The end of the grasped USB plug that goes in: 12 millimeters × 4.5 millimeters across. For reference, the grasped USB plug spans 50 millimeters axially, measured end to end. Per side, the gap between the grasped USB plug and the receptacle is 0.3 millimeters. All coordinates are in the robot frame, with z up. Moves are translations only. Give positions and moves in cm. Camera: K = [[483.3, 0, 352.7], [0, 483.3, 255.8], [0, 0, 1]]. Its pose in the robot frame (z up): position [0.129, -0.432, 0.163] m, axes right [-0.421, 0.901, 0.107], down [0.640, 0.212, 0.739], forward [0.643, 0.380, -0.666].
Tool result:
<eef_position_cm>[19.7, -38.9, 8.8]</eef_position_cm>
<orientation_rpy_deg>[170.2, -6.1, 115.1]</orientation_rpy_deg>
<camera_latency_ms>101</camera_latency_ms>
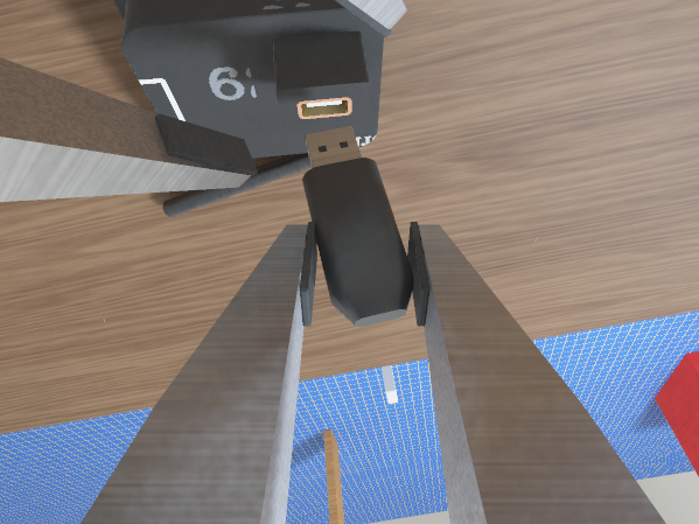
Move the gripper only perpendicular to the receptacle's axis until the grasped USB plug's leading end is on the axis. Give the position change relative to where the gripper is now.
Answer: [0.4, 0.2, -0.2]

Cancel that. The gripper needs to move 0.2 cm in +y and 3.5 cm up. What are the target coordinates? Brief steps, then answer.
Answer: Now at [19.7, -38.9, 8.8]
Move by [0.0, 0.2, 3.5]
x: 19.7 + 0.0 = 19.7
y: -38.9 + 0.2 = -38.7
z: 8.8 + 3.5 = 12.3
So: [19.7, -38.7, 12.3]

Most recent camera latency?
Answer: 101 ms
